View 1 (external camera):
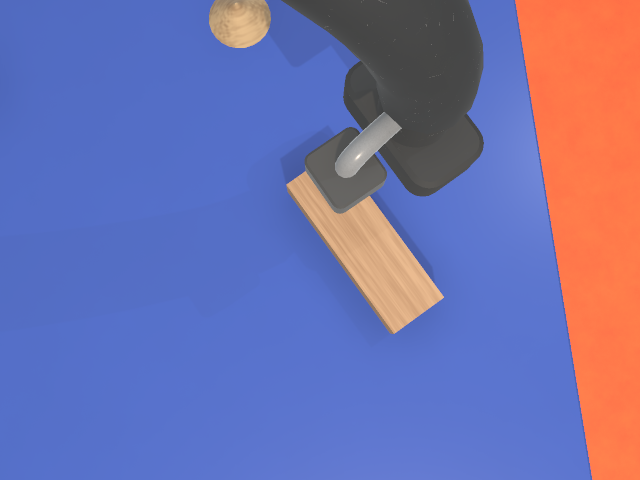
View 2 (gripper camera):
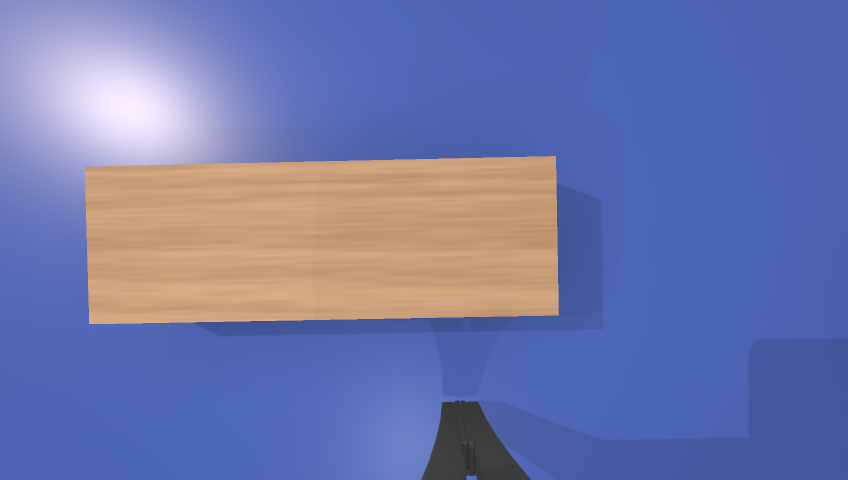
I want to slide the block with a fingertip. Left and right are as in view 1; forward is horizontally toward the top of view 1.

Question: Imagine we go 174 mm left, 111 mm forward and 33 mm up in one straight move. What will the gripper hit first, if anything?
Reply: Nothing
